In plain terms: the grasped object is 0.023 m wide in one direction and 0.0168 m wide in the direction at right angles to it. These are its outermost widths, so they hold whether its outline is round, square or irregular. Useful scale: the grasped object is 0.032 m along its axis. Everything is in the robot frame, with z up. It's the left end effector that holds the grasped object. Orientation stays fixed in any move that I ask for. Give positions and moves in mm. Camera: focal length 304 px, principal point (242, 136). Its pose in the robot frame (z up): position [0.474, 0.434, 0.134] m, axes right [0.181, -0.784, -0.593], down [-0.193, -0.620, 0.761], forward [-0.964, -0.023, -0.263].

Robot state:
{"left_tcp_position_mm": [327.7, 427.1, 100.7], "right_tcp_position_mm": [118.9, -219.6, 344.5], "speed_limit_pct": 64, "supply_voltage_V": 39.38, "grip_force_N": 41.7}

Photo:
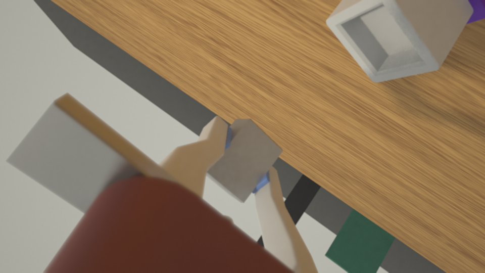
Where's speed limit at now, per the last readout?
64%
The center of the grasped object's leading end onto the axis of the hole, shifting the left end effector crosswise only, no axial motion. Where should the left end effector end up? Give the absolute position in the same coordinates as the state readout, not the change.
[366.7, 413.3, 100.7]
